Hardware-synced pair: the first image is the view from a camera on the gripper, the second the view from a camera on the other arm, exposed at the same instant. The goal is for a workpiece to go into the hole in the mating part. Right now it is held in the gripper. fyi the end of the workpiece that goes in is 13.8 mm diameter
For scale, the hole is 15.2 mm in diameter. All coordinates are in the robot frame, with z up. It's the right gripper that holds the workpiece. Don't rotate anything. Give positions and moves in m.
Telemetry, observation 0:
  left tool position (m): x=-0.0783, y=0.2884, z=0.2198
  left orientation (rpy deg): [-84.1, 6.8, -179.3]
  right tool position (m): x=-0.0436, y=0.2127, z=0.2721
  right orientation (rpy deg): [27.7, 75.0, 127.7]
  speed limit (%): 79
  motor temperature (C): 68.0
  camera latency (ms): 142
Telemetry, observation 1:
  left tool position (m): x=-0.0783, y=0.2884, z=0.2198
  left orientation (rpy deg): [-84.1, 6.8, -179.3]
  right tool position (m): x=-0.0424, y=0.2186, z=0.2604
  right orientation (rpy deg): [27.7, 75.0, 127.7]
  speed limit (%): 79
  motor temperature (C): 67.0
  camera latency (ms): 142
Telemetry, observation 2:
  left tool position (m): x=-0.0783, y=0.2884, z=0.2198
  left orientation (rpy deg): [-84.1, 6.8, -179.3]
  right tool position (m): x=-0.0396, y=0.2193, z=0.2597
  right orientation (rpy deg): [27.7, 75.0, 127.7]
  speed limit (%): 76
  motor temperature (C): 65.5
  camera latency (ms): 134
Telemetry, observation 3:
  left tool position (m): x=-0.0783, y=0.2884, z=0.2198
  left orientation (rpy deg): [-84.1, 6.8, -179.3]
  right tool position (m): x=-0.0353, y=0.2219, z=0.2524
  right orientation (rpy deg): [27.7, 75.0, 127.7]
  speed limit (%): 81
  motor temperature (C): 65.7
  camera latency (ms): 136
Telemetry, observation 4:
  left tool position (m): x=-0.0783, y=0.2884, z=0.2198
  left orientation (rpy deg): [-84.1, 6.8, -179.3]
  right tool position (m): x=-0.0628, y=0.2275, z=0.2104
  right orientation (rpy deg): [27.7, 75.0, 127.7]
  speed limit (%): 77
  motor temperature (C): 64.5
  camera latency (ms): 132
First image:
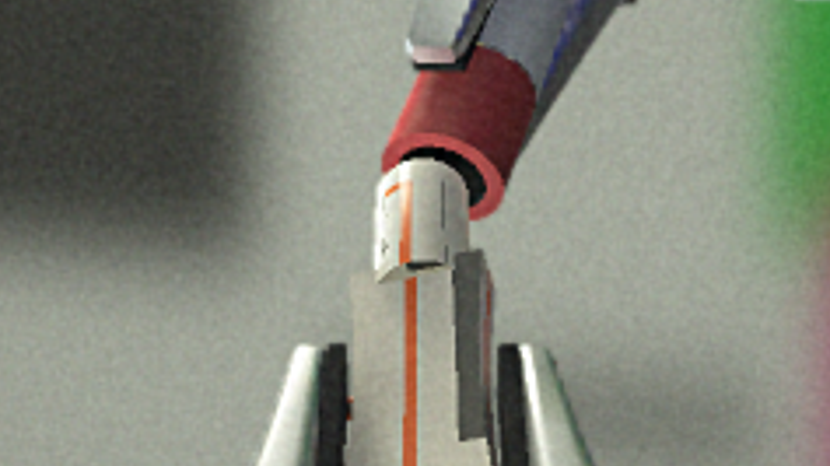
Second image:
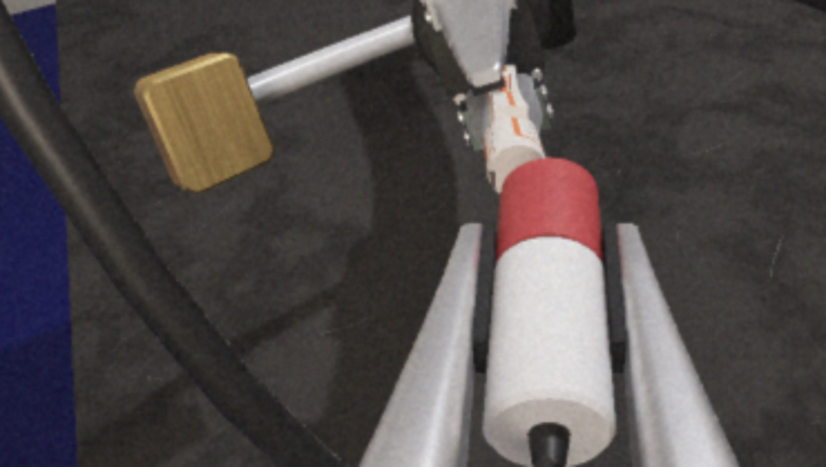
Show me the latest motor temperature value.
64.5 C
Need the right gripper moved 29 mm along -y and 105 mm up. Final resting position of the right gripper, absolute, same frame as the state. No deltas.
x=-0.0628, y=0.1985, z=0.3154
